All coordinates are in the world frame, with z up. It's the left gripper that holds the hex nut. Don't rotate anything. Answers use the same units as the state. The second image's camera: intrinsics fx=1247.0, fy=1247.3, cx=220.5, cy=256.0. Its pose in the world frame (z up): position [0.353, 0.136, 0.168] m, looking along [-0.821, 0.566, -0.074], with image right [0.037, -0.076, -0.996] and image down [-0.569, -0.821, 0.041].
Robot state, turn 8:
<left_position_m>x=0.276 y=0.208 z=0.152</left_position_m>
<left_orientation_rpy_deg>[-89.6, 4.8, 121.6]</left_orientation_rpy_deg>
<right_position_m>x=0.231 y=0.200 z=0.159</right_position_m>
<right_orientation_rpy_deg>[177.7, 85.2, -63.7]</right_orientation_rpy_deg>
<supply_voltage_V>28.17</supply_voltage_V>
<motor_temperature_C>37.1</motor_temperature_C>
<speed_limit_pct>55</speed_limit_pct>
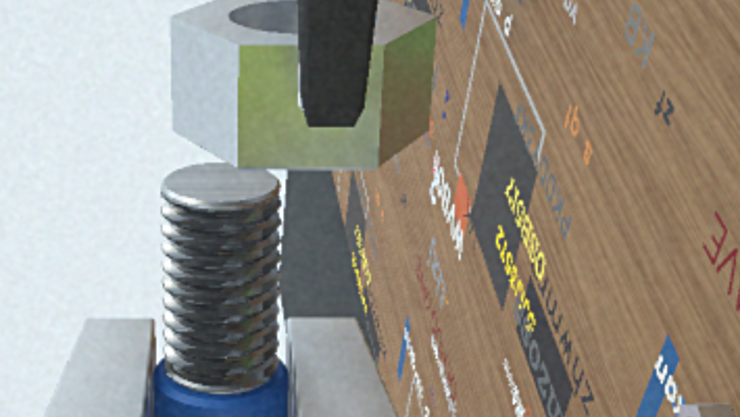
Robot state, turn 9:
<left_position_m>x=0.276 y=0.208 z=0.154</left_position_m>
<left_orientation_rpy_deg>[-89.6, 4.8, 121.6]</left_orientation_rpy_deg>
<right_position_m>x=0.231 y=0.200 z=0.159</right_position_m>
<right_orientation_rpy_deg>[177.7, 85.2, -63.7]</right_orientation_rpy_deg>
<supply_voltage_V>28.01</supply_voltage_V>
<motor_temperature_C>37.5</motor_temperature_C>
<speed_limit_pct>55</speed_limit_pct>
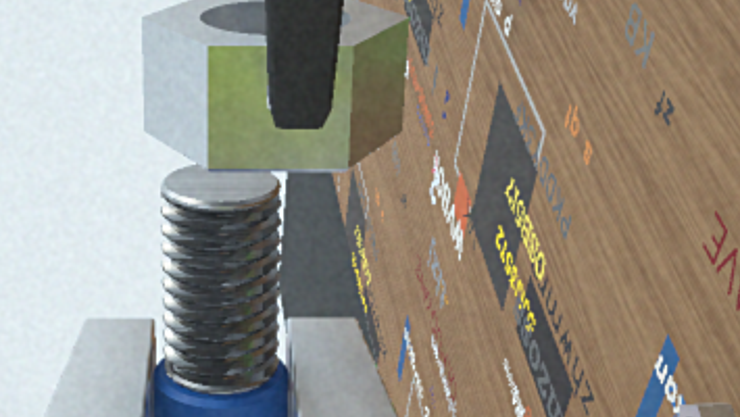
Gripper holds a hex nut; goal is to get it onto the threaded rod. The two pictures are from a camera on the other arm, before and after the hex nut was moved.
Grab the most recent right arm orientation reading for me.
[177.7, 85.2, -63.7]

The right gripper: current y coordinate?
0.200 m
